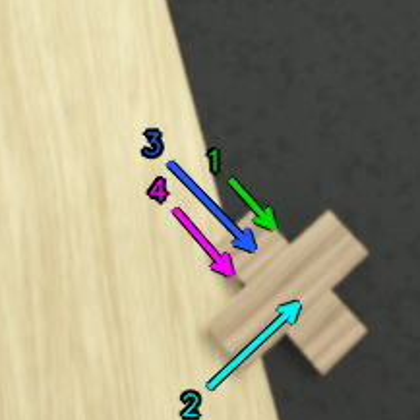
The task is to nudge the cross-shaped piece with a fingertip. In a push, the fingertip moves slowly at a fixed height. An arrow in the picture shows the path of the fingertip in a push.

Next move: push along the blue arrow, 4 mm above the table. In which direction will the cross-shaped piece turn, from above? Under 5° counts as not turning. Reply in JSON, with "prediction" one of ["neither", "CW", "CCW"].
{"prediction": "neither"}
